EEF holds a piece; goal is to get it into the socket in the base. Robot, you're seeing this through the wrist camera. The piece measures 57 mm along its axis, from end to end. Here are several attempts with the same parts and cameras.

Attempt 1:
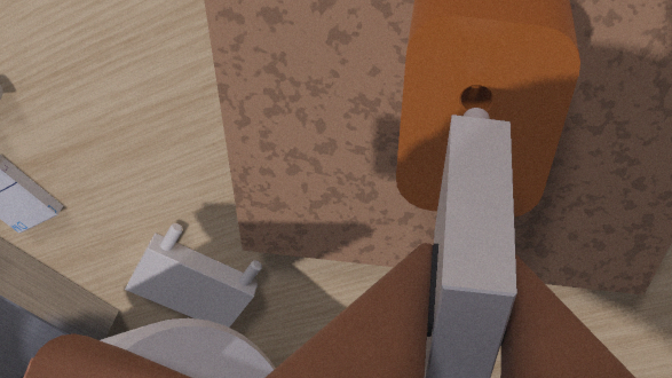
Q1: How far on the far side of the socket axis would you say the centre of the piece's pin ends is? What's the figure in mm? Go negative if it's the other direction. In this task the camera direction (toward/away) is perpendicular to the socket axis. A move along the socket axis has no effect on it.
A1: 0
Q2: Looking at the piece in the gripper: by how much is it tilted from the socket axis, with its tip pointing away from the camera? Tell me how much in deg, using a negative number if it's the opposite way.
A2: 0
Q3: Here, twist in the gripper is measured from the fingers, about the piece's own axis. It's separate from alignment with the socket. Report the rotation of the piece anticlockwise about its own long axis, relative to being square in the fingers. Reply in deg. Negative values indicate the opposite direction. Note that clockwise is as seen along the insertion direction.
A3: 0
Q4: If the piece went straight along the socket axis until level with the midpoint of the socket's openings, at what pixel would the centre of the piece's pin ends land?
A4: x=470, y=130

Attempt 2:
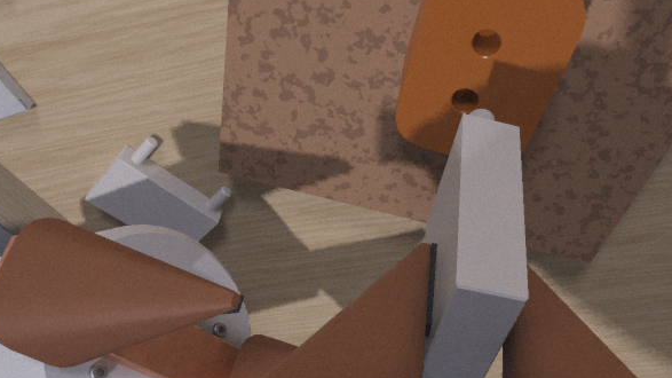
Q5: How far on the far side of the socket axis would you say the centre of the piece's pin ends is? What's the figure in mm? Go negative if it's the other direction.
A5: 2
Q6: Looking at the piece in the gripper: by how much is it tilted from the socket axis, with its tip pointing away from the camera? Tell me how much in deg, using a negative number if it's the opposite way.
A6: 0
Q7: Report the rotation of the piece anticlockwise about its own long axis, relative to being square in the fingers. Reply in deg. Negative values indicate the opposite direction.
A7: -8
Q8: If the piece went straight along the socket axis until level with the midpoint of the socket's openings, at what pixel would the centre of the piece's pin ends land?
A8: x=472, y=80

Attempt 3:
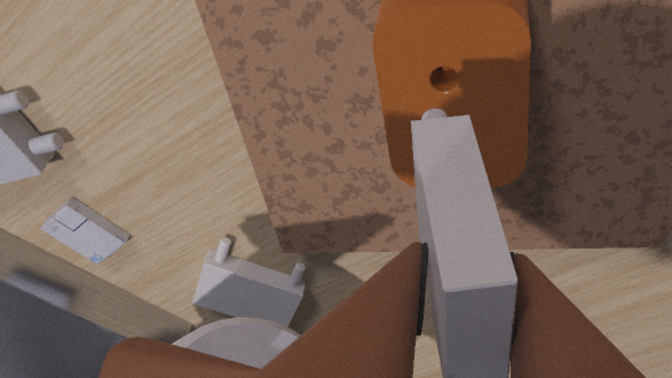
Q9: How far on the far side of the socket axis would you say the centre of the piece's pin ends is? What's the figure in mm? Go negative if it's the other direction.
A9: -5
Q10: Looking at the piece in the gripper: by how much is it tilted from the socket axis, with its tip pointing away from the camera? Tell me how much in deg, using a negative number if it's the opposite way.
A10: 1
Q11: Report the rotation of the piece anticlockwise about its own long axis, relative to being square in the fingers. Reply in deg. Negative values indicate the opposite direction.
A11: 8
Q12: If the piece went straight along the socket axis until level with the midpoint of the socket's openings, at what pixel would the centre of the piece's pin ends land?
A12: x=440, y=91

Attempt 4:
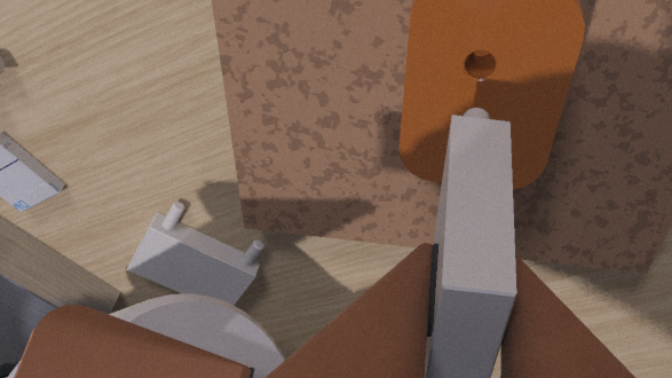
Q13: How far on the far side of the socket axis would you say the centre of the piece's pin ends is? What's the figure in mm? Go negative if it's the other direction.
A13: 5
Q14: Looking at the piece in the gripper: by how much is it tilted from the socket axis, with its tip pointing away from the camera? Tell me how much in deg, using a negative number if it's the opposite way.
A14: 0
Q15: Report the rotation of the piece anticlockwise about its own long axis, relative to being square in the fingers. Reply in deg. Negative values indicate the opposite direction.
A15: 0
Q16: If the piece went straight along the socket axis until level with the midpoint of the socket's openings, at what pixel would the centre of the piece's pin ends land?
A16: x=471, y=117

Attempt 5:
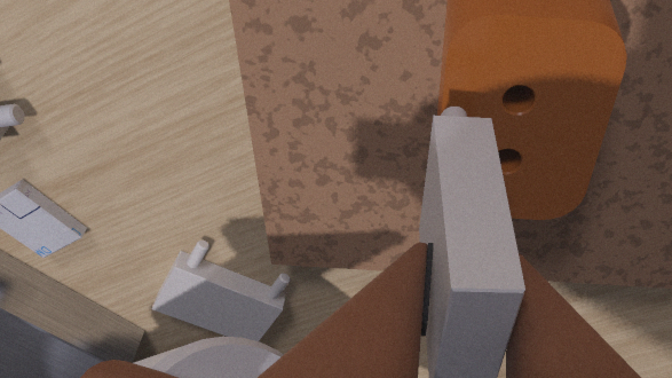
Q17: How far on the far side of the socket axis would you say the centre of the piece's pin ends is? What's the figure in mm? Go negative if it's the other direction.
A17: 1
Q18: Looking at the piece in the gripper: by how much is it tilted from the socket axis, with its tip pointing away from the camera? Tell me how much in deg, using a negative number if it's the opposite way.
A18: -1
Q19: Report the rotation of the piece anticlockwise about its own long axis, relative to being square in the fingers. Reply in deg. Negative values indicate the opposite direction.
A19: 0
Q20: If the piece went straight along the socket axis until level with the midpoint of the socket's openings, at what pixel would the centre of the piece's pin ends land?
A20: x=448, y=138

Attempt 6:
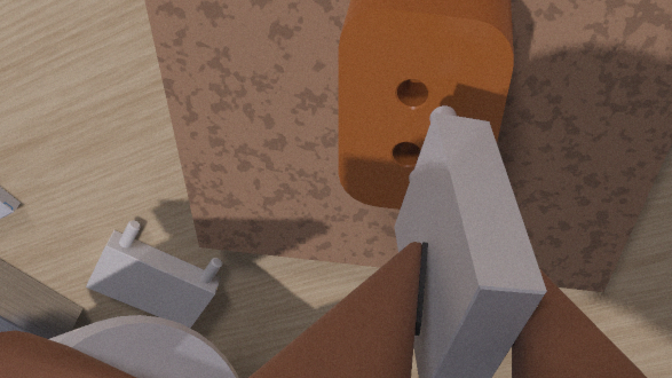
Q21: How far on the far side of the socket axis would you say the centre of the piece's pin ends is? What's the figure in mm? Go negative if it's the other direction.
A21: 0
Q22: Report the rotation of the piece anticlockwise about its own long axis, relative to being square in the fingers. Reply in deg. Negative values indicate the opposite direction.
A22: -11
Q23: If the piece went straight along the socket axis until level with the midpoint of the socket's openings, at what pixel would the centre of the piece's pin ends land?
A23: x=432, y=129

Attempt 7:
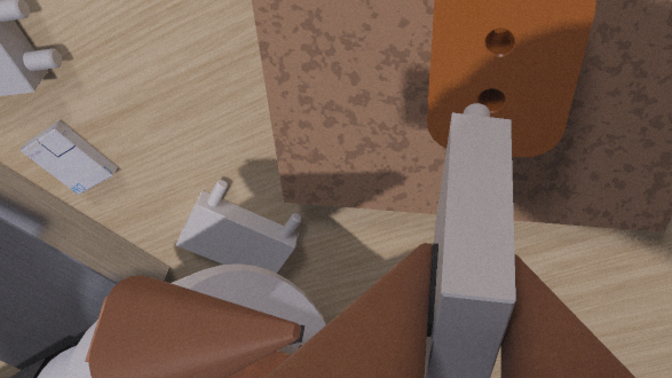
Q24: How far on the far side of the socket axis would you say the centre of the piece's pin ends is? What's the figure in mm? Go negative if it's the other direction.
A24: -1
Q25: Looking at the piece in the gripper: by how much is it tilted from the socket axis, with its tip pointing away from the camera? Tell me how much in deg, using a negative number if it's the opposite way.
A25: 0
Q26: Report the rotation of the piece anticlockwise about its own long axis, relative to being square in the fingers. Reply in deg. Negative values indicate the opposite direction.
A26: 0
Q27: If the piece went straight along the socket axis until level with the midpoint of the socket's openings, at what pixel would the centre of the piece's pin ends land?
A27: x=473, y=70

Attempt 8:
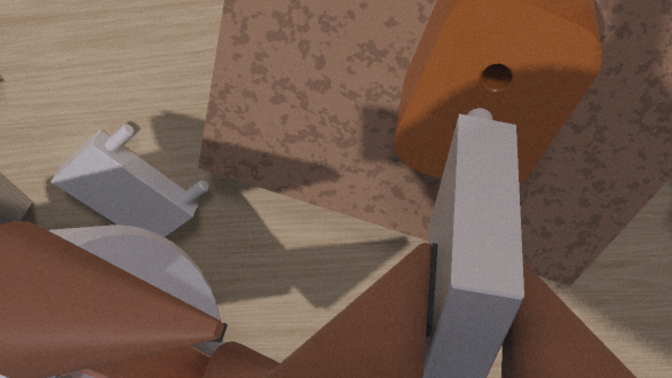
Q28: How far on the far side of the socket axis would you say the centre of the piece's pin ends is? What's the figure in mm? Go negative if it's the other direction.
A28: -1
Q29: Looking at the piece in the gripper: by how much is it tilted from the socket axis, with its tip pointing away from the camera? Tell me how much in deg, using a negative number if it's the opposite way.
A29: 2
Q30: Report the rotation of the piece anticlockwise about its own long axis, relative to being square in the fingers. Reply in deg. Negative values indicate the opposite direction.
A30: -5
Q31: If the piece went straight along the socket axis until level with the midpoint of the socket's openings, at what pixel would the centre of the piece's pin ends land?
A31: x=472, y=102
